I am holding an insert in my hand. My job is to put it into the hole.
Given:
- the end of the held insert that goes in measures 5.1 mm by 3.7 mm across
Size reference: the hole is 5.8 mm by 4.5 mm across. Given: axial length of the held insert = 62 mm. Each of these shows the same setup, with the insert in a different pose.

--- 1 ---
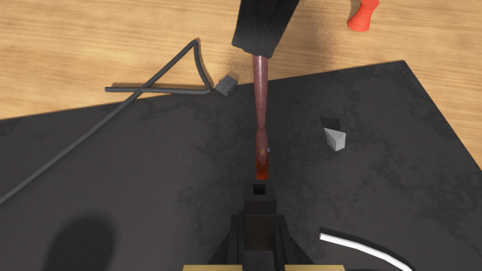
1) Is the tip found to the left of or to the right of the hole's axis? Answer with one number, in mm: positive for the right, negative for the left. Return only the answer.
0.8
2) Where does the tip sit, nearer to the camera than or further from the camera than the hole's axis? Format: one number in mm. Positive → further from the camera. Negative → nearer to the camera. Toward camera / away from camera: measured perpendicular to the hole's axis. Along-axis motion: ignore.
-1.0
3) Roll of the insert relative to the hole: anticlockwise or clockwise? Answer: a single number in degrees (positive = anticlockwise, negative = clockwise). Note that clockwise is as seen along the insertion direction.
-2
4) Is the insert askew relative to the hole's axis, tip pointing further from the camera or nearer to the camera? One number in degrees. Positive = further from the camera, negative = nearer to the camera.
-1
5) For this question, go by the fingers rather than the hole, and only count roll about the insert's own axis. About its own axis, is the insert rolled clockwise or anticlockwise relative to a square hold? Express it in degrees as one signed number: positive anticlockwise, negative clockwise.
0
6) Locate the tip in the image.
(262, 175)

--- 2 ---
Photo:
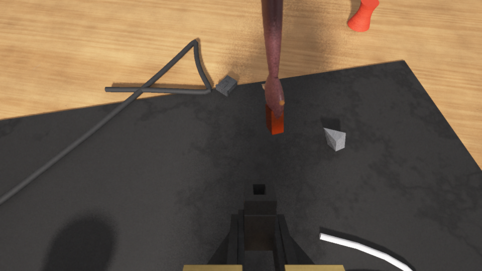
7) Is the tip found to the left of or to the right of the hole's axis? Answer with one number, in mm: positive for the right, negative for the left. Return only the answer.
4.0
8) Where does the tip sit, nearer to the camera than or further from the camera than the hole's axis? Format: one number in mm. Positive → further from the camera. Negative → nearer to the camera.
0.5
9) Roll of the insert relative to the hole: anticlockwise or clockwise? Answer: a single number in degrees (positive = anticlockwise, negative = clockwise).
14
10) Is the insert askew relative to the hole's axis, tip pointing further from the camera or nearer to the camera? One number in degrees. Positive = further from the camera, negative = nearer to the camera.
9
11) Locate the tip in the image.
(274, 129)

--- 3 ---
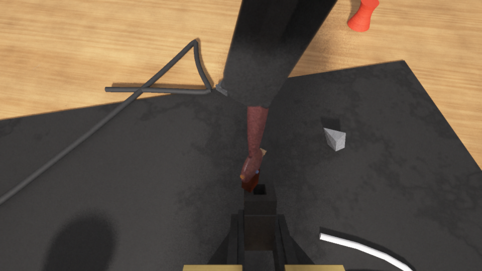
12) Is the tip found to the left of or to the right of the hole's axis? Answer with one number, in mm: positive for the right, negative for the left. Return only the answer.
-3.4
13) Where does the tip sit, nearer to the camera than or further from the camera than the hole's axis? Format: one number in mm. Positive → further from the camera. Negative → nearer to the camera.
0.3
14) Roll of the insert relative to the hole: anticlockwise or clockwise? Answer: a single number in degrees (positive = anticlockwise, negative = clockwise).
-34
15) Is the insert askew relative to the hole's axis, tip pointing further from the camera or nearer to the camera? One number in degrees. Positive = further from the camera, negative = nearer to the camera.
19
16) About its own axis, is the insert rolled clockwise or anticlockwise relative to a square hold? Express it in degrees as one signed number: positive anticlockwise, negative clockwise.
-23
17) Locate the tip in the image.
(249, 185)

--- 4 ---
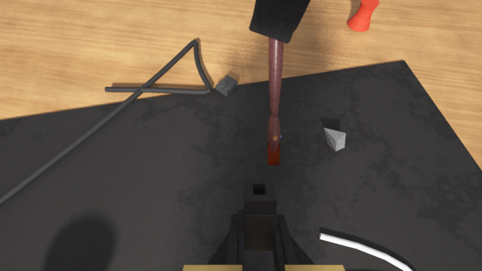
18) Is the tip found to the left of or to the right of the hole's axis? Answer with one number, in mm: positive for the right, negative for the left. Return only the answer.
4.3
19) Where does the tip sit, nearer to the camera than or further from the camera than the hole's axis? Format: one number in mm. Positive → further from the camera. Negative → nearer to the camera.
3.4
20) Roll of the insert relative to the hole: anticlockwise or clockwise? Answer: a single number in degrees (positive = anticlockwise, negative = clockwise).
-4
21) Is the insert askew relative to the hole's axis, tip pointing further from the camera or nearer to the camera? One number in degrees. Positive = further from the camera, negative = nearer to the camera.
1
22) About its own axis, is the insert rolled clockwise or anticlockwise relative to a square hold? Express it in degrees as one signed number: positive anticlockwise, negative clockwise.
-4
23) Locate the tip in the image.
(273, 161)

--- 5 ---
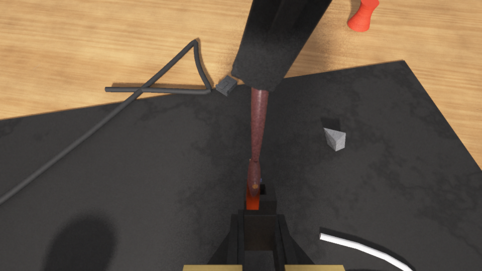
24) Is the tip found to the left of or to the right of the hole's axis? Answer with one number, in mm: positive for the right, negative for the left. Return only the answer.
-2.3
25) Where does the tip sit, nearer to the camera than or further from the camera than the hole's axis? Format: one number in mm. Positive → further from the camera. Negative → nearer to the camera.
-8.2
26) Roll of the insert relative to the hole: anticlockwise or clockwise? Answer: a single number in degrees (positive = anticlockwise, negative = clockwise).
0
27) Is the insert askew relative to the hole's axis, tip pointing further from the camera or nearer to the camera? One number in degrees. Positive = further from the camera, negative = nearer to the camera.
1
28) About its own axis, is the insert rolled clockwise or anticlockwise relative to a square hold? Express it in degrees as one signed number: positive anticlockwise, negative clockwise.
0
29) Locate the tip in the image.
(252, 204)

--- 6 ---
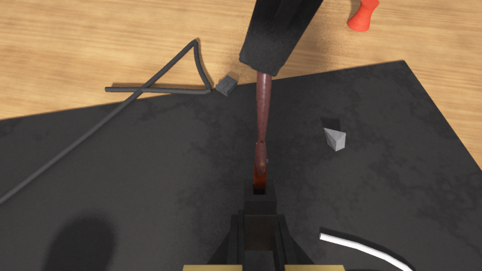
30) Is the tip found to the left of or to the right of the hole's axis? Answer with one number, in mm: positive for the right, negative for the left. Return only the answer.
0.0
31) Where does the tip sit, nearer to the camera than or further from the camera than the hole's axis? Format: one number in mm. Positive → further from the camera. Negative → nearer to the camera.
0.0
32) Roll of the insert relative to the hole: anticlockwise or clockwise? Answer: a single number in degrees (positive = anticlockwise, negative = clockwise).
0
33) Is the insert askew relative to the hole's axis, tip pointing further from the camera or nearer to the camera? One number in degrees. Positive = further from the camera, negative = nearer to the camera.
0
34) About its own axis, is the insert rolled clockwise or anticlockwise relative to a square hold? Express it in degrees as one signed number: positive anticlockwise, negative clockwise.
0
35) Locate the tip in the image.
(259, 184)
